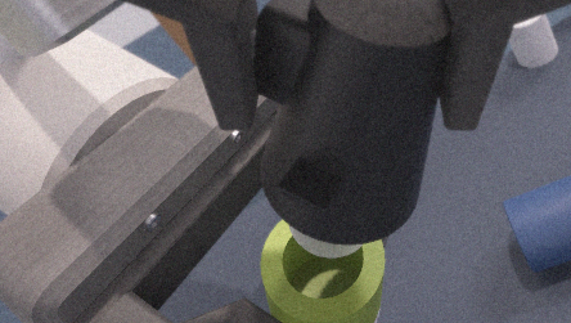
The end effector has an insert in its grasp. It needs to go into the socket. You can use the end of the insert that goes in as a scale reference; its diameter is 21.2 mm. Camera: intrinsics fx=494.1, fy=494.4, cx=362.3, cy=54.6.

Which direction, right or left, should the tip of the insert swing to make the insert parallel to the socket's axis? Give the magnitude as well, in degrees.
10° right
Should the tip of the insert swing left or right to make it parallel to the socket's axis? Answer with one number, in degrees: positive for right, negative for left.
10
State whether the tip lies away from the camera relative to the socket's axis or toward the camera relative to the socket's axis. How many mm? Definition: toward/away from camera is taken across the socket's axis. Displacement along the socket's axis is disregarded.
2.6 mm away
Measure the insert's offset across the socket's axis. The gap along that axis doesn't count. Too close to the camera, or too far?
Too far.
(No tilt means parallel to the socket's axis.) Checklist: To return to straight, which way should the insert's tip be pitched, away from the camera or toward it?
The tip should be pitched 2° away from the camera.
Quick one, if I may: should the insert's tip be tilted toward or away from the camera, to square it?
Away
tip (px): [329, 220]
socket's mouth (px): [323, 257]
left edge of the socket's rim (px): [282, 260]
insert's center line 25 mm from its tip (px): [345, 156]
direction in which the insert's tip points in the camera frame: [-0.19, 0.78, 0.60]
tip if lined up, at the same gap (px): [321, 230]
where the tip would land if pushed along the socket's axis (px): [330, 247]
